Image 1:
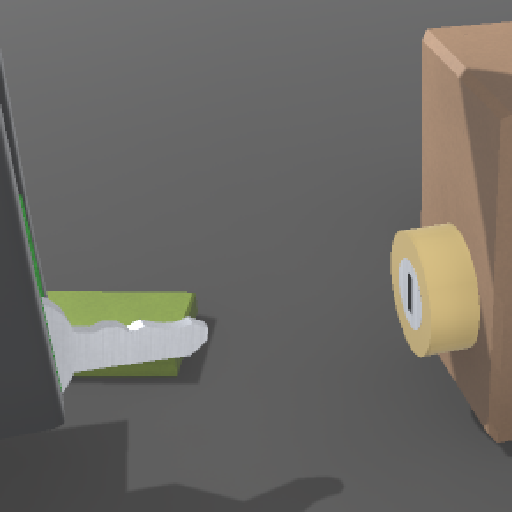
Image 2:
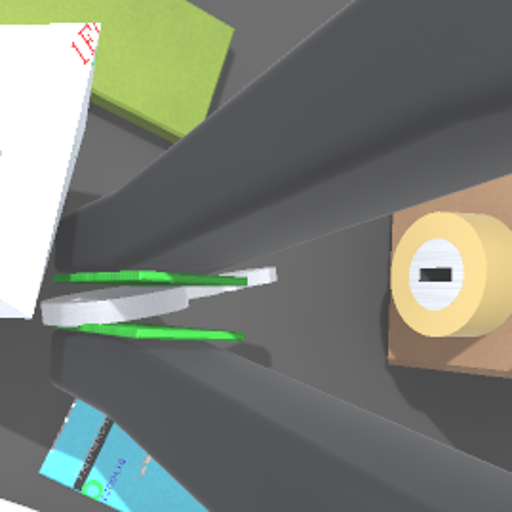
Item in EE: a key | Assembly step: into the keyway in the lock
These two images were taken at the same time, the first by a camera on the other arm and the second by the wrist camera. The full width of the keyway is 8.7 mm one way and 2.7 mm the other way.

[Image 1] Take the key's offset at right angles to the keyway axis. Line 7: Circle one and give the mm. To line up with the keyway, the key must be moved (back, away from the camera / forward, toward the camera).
Back, away from the camera, 0.6 mm

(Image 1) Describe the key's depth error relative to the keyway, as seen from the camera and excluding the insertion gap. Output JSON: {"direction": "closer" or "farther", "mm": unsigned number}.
{"direction": "closer", "mm": 0.6}

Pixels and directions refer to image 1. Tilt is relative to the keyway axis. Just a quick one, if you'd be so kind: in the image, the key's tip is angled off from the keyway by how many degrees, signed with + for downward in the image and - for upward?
+2°

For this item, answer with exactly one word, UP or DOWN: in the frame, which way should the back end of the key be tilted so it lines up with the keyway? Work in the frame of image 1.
DOWN

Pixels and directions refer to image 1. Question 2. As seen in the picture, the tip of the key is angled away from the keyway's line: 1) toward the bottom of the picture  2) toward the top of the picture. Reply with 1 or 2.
1

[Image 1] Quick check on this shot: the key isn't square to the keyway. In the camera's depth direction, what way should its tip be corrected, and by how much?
Toward the camera, 12°

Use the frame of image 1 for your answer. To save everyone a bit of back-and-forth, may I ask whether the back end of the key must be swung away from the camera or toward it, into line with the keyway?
Away

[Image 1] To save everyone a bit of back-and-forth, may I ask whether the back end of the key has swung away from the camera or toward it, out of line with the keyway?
Toward
